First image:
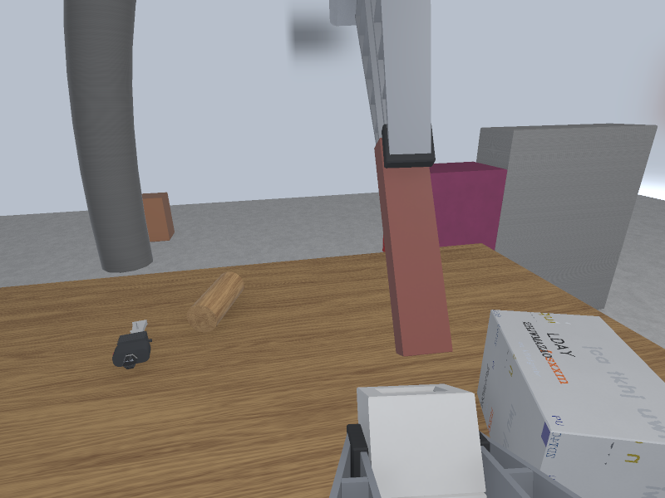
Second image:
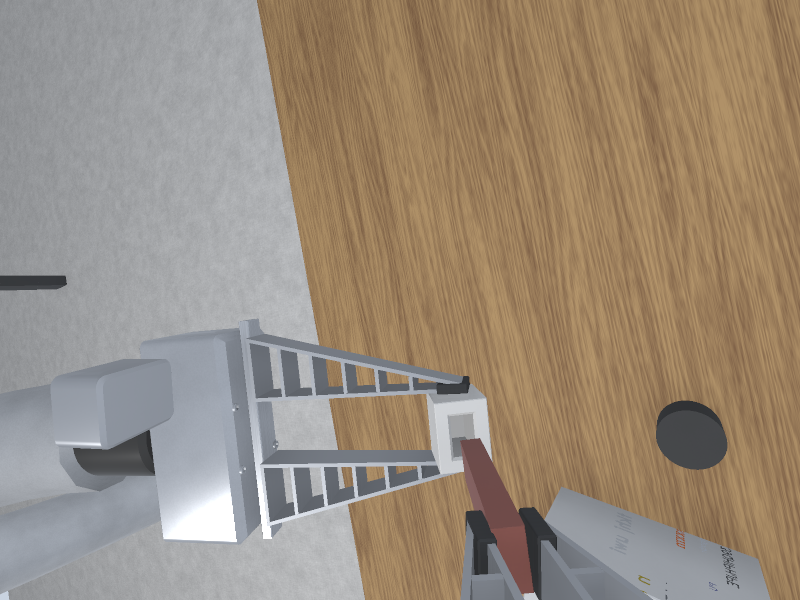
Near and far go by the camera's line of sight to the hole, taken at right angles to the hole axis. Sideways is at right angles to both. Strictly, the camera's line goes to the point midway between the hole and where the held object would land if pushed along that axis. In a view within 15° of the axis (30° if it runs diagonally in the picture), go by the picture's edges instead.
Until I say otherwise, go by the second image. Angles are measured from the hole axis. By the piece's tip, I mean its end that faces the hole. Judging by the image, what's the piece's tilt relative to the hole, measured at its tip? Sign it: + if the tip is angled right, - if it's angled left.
3°
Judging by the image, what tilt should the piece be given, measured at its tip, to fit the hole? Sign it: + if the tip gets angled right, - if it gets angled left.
-3°
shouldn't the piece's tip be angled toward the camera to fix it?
yes
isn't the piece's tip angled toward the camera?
no
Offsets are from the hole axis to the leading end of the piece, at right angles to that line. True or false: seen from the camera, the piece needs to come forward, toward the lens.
True
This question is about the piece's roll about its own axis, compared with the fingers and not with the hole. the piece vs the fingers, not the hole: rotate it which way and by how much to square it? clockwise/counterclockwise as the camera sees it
clockwise, 6°
